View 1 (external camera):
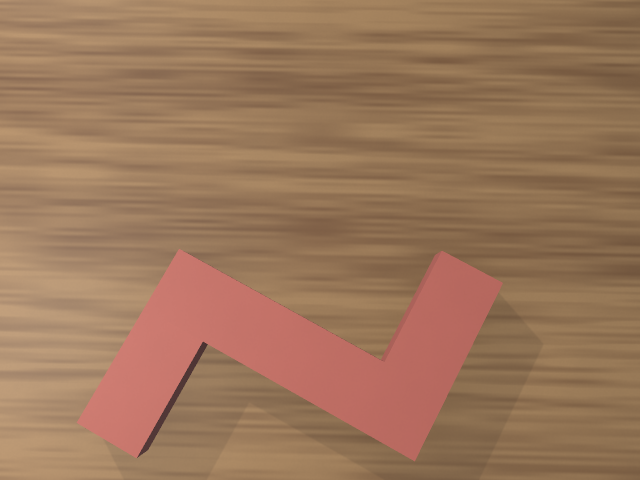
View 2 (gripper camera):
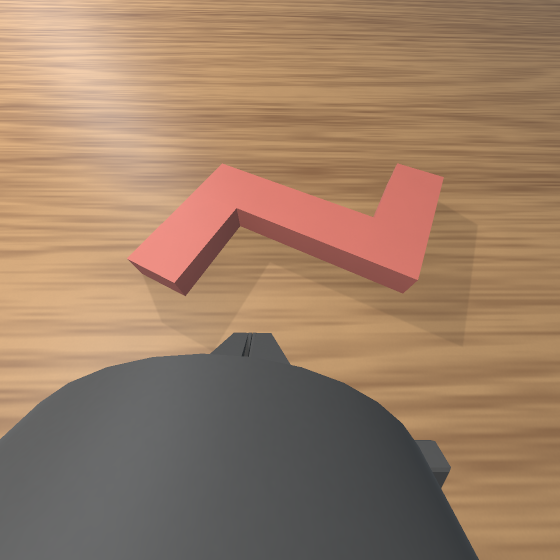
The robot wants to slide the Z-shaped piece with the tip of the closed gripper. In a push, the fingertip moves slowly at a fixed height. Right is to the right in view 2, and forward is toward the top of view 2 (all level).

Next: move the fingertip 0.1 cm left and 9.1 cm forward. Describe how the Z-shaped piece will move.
It slides, and turns clockwise by about 20° (seen from above).

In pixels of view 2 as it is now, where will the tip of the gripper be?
(259, 188)

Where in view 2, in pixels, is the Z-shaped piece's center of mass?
(303, 222)

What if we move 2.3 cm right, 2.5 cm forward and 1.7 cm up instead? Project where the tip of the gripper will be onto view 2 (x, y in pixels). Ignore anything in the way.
(310, 266)

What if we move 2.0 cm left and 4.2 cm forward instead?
(217, 255)
